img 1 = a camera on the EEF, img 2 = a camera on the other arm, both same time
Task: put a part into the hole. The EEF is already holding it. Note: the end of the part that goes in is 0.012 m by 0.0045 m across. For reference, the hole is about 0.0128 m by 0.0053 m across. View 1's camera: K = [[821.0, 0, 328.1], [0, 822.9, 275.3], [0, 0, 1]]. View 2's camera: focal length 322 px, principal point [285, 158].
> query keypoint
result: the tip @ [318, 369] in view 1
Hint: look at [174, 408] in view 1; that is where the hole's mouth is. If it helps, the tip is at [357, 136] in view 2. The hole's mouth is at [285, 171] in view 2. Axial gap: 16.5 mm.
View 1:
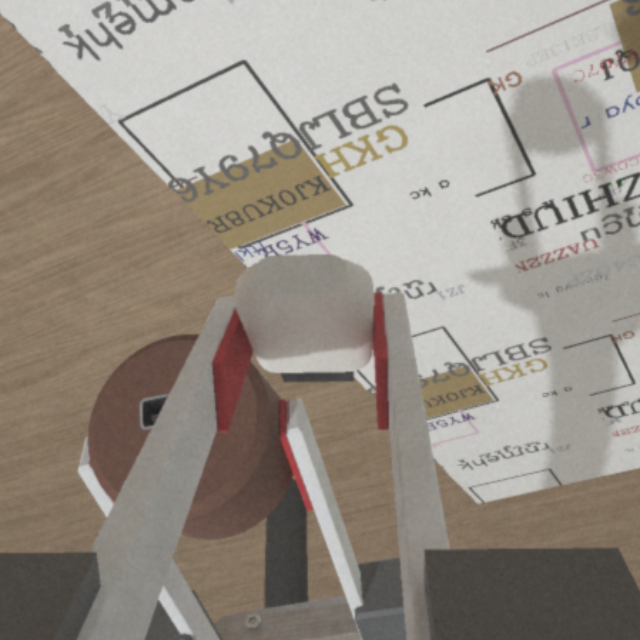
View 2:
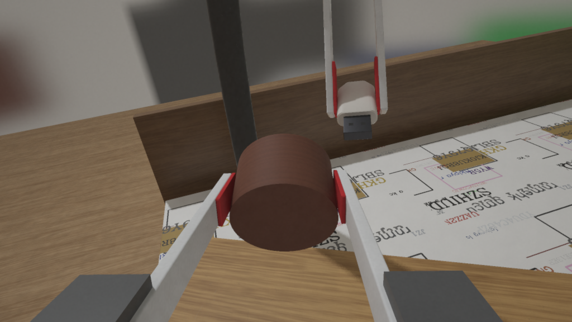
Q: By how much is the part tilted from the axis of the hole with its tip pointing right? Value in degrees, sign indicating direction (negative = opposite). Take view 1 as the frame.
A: -8

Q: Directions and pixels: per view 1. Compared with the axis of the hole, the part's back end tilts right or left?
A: right

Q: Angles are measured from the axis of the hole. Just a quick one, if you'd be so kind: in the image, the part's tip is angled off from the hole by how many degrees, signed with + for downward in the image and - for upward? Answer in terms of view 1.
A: -2°

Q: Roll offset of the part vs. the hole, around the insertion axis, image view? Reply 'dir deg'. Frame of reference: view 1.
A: cw 8
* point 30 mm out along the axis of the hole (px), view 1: [109, 357]
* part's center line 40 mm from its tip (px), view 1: [300, 275]
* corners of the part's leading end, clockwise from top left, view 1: [283, 357], [354, 356], [354, 381], [283, 382]
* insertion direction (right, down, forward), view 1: [0.18, 0.42, 0.89]
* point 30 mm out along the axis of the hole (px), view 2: [285, 127]
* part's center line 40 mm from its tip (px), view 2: [355, 86]
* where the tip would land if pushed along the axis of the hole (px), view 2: [364, 161]
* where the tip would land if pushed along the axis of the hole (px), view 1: [335, 397]
